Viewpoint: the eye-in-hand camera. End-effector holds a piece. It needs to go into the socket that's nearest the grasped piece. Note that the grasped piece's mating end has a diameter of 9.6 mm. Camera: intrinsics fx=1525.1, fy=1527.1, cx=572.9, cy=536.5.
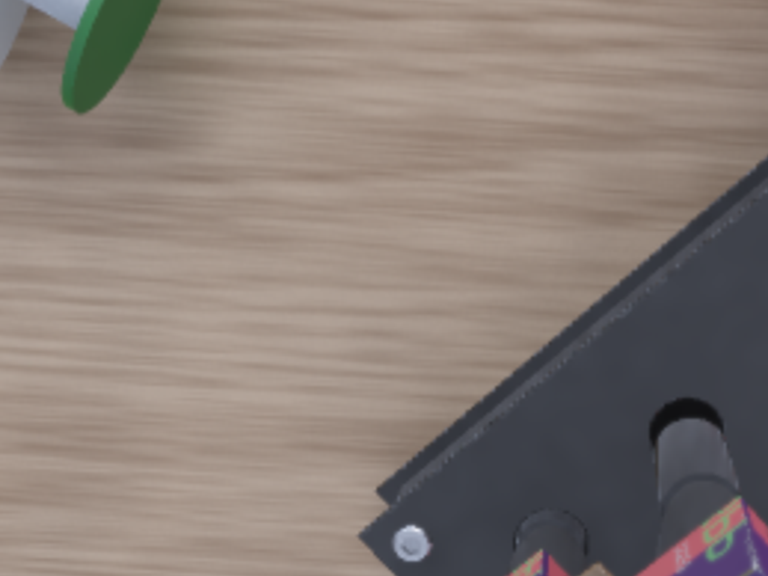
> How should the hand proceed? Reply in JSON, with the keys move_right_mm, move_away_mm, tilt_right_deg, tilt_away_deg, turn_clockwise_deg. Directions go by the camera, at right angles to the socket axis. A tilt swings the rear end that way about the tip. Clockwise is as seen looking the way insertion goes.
{"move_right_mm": 0.0, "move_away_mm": 0.0, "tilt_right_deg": 0, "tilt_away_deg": 0, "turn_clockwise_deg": 0}
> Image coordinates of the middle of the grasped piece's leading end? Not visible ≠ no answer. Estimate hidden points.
x=690, y=453
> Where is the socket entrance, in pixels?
x=686, y=434
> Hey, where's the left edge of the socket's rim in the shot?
x=650, y=442
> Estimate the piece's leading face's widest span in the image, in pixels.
71
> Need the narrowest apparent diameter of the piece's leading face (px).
67
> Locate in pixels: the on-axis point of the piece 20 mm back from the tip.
x=701, y=505
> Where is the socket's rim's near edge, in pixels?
x=679, y=399
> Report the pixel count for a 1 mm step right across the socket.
7.5
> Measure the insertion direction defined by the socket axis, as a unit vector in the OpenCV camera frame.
[0.01, -0.36, 0.93]
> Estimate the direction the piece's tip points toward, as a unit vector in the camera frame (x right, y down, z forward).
[0.01, -0.36, 0.93]
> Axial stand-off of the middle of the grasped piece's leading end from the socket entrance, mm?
8 mm
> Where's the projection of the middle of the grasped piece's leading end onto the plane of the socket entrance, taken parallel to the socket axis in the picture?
x=687, y=434
